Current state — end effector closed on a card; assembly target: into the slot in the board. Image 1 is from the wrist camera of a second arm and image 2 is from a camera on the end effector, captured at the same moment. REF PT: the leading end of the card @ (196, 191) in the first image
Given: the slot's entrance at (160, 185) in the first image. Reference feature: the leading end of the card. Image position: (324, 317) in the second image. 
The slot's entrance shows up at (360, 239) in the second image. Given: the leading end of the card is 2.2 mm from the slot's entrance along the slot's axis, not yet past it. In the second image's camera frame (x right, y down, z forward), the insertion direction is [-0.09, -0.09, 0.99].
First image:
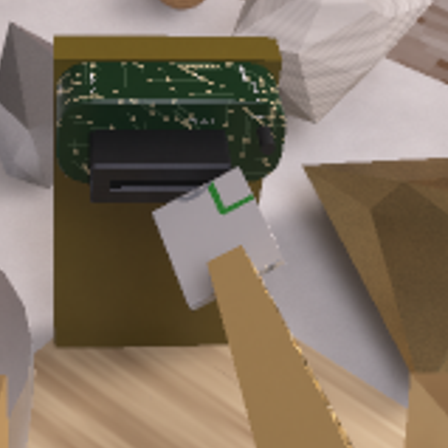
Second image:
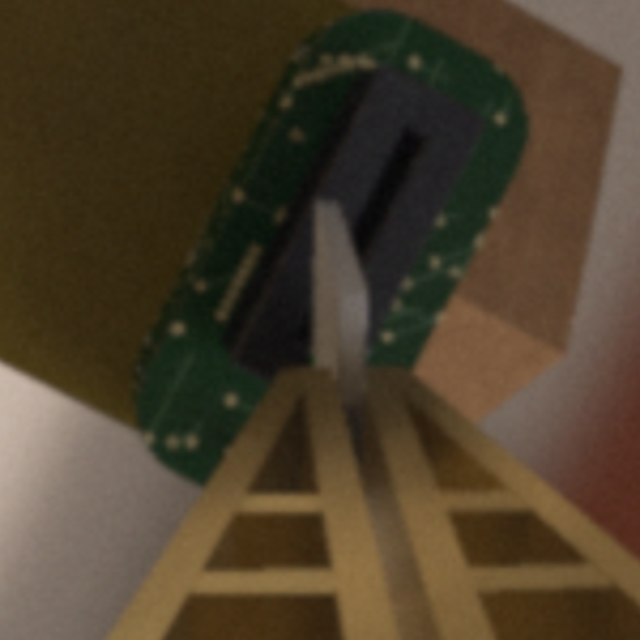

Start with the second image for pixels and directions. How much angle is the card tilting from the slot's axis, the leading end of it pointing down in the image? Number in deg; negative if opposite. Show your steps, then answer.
Leading end at (324, 317)
20 mm back along its center line: (338, 386)
If it were straight, that would be at (360, 348)
The difference has a component of 38.1 px down in the image
At about 11.42 px/mm, that's 38.1 / 11.42 = 3.3 mm
Its back end leans asin(3.3 / 20) = 9° that way, so its leading end points up in the image
=> -9

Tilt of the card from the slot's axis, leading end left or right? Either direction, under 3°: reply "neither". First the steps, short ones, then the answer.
Leading end at (324, 317)
20 mm back along its center line: (338, 386)
If it were straight, that would be at (360, 348)
The difference has a component of 20.9 px left
At about 11.41 px/mm, that's 20.9 / 11.41 = 1.8 mm
Its back end leans asin(1.8 / 20) = 5° that way, so its leading end points right
=> right

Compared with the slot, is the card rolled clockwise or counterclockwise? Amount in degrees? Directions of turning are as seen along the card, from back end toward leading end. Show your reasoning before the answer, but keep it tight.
Across its leading end, its midline runs from (313, 317) to (334, 317)
Matched to the slot, that would run from (314, 312) to (333, 322)
So it's rolled about 28° counterclockwise
=> 28° counterclockwise

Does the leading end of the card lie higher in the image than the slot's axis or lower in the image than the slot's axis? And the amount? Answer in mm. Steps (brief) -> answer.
Leading end at (324, 317), slot at (360, 239)
Gap along the axis ≈ 2.2 mm
Pushed straight in, it lands at (320, 314)
Its miss has a component of 74.2 px down in the image
Scale that way ≈ 9.81 px/mm
Offset = 74.2 / 9.81 = 7.6 mm
=> 7.6 mm lower
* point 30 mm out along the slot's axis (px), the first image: (171, 273)
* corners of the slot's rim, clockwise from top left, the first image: (111, 181), (210, 181), (209, 188), (111, 189)
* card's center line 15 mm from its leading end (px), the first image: (215, 233)
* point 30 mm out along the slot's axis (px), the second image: (428, 269)
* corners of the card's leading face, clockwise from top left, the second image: (315, 200), (336, 200), (331, 428), (311, 429)
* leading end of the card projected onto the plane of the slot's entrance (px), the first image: (195, 185)

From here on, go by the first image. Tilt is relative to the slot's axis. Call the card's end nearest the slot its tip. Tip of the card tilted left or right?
Left

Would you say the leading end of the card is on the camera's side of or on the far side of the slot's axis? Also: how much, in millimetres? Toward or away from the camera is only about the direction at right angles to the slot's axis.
1.6 mm to the far side

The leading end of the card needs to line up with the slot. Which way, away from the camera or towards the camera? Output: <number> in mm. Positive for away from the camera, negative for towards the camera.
-1.6
